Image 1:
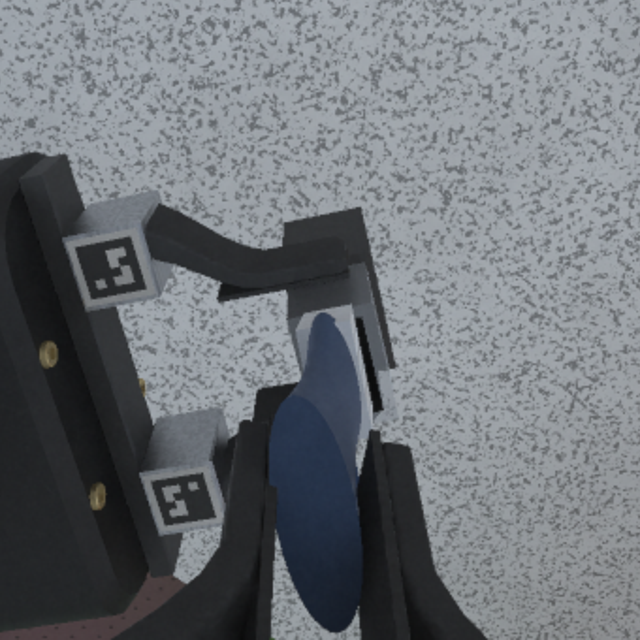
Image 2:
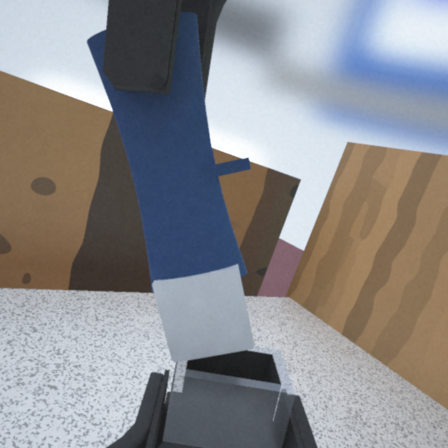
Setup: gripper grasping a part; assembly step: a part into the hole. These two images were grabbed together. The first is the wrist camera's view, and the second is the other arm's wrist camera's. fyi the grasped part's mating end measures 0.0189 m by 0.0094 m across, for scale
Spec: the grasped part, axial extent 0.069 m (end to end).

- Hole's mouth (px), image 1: (343, 370)
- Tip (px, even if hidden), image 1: (337, 357)
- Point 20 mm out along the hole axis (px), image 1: (349, 439)
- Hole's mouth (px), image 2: (232, 361)
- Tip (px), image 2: (213, 345)
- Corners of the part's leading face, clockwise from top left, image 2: (179, 342), (249, 329), (252, 349), (174, 362)
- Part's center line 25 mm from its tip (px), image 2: (190, 245)
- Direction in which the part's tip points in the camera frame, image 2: [0.21, 0.96, 0.20]
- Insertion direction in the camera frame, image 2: [-0.16, 0.96, 0.21]
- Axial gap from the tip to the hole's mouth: 3.5 mm
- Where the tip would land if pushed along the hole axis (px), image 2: (211, 358)
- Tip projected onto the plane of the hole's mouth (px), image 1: (337, 347)
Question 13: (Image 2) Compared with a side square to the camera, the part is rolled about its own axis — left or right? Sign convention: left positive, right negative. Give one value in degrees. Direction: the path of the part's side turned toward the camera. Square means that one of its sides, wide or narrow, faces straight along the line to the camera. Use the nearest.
8
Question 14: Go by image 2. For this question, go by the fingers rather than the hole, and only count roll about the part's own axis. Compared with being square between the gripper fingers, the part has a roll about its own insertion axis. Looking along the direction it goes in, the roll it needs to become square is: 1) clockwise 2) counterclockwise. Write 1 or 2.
1
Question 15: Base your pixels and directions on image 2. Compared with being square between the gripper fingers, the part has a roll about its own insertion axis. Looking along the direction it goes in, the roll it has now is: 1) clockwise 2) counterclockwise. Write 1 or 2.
2
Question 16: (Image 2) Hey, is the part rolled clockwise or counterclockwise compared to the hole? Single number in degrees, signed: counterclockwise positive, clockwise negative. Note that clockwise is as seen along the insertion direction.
-1
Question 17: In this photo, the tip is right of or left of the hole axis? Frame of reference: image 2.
Left
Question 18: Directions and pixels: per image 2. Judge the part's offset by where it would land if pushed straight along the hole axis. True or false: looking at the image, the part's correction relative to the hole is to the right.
True
